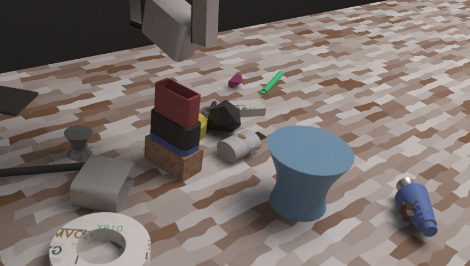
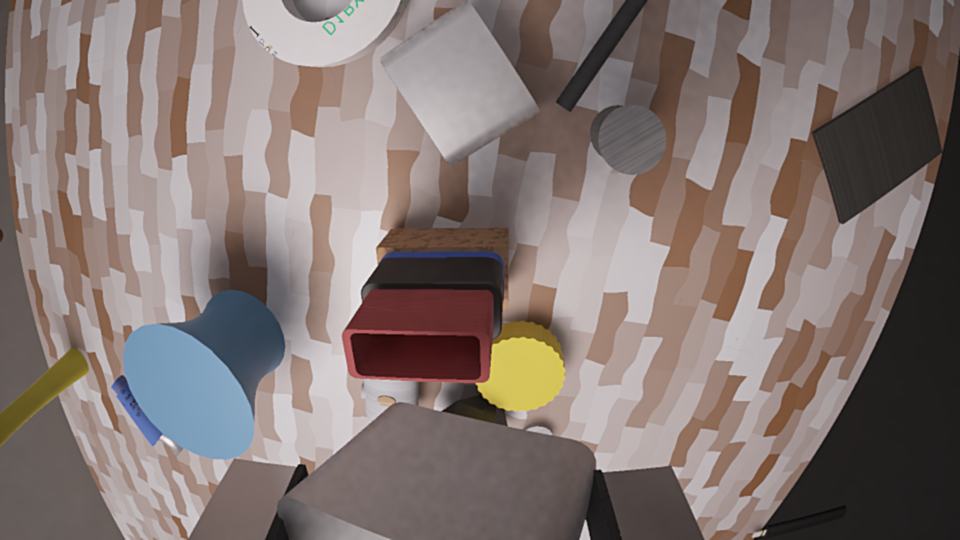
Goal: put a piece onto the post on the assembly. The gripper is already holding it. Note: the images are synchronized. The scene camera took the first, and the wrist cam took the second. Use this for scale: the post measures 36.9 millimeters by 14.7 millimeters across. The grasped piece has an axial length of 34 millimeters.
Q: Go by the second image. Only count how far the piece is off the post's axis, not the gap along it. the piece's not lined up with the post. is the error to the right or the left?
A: to the right
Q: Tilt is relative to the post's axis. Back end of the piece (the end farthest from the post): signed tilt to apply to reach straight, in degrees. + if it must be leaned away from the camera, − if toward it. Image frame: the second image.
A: 4.8°
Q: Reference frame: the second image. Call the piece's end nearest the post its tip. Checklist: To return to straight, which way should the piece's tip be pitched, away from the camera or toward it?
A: The tip should be pitched 4.8° toward the camera.
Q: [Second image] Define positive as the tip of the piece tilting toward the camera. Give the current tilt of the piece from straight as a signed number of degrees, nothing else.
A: -4.8
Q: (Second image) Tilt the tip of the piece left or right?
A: Left
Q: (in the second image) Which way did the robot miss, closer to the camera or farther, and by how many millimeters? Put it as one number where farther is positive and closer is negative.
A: +1.6 mm
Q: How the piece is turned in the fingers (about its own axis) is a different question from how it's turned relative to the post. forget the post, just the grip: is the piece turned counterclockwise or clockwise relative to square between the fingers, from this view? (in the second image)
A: clockwise
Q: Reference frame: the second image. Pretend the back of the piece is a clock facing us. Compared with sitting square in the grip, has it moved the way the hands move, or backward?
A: It has moved the way the hands move, 1.8°.
